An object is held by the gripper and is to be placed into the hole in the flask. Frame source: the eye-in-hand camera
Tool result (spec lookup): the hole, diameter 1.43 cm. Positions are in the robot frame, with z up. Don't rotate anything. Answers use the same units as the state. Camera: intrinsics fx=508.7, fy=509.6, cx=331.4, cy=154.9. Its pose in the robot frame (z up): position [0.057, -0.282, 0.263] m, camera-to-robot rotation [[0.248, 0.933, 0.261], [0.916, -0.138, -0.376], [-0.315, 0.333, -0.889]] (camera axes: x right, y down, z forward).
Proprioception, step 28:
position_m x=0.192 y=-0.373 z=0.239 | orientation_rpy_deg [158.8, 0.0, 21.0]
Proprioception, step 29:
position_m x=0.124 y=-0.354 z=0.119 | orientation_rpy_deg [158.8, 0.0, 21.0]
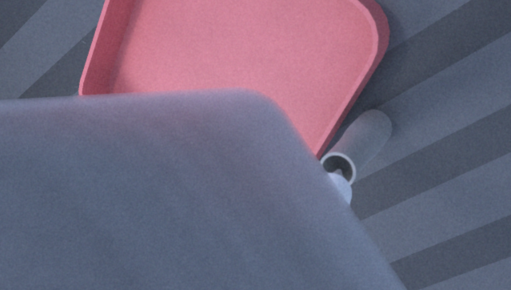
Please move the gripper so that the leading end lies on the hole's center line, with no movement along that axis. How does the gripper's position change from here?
x=0.001 y=-0.003 z=0.000
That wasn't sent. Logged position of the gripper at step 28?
x=0.192 y=-0.373 z=0.239
